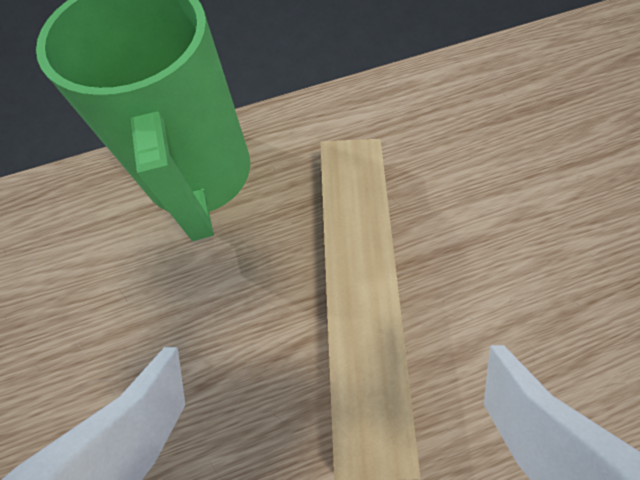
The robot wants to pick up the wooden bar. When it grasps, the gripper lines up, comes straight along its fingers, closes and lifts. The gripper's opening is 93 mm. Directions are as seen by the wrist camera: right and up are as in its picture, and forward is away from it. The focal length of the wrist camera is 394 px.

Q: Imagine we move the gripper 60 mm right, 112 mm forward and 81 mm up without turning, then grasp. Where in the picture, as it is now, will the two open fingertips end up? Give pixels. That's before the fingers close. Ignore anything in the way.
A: (349, 175) and (508, 172)

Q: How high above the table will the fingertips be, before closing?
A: 15 mm

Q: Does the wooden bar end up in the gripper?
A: No
